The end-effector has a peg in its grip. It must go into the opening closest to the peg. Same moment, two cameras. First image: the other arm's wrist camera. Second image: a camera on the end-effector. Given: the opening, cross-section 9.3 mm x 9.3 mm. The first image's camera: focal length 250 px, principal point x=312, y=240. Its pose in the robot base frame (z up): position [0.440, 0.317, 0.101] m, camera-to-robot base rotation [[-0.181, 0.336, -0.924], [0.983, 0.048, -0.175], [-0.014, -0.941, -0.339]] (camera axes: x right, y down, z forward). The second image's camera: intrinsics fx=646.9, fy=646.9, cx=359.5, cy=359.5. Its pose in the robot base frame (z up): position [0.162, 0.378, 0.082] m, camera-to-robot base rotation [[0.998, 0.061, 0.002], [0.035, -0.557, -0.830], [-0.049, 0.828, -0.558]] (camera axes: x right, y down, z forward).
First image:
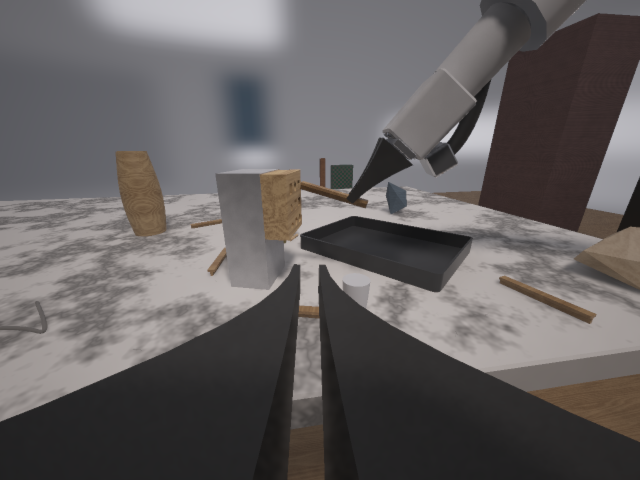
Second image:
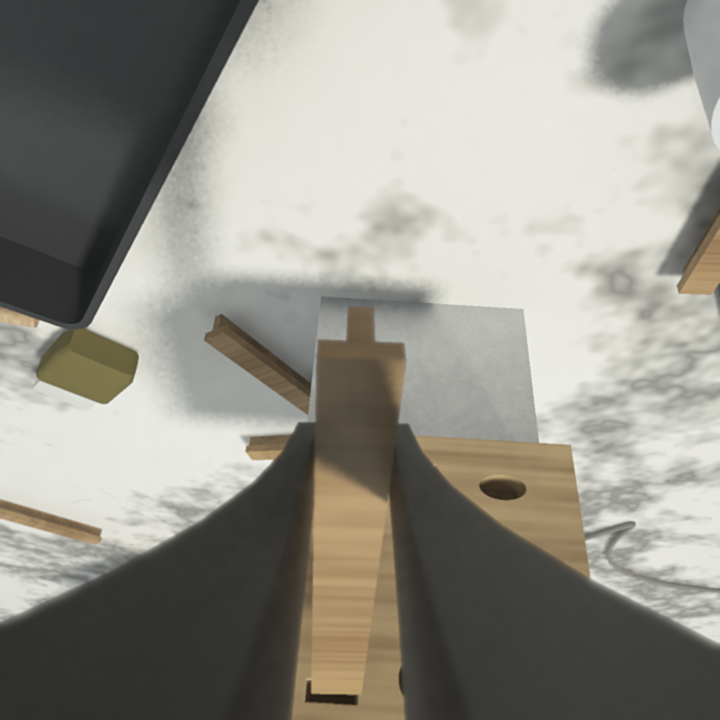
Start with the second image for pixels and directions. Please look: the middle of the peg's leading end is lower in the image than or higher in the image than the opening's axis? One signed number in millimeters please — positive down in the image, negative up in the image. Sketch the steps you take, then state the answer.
Tip at x=336, y=669, opening at x=332, y=674
Gap along the axis ≈ 2.7 mm
Pushed straight in, it lands at x=336, y=671
Its miss has a component of 3.0 px up in the image
Scale that way ≈ 6.07 px/mm
Offset = 3.0 / 6.07 = 0.5 mm
Answer: -0.5
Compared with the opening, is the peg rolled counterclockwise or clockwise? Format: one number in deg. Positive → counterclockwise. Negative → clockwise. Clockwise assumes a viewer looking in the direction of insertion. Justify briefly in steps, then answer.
Across its tip, its midline runs from x=312, y=668 to x=361, y=669
Matched to the opening, that would run from x=312, y=667 to x=361, y=670
So it's rolled about 2° counterclockwise
Answer: 2
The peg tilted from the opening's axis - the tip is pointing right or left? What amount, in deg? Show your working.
Tip at x=336, y=669
50 mm back along its center line: x=349, y=494
If it were straight, that would be at x=339, y=598
The difference has a component of 8.9 px right
At about 8.28 px/mm, that's 8.9 / 8.28 = 1.1 mm
Its back end leans asin(1.1 / 50) = 1° that way, so its tip points left
Answer: 1 degree left
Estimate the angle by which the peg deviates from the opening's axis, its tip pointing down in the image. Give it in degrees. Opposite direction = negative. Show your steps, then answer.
Tip at x=336, y=669
50 mm back along its center line: x=349, y=494
If it were straight, that would be at x=339, y=598
The difference has a component of 108.1 px up in the image
At about 8.19 px/mm, that's 108.1 / 8.19 = 13.2 mm
Its back end leans asin(13.2 / 50) = 15° that way, so its tip points down in the image
Answer: 15
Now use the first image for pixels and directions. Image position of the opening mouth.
x=298, y=184
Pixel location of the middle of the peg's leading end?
x=300, y=185
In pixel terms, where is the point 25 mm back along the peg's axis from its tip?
x=322, y=191
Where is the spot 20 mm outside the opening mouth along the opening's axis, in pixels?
x=316, y=184
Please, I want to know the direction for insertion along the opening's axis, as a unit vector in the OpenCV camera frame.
[-0.98, -0.05, 0.18]
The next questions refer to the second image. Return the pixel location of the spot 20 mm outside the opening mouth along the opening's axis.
x=332, y=654
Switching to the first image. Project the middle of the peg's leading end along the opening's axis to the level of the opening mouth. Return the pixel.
x=298, y=185
